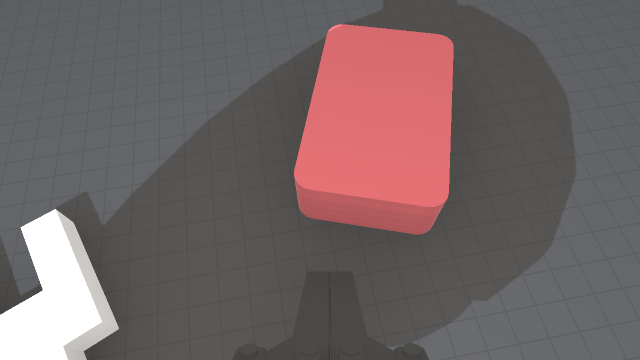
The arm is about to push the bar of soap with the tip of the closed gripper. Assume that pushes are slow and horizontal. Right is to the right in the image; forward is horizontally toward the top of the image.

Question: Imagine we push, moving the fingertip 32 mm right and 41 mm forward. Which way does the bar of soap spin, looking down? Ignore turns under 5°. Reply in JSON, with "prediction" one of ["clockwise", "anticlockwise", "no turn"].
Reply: {"prediction": "anticlockwise"}

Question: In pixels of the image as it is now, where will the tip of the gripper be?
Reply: (405, 194)
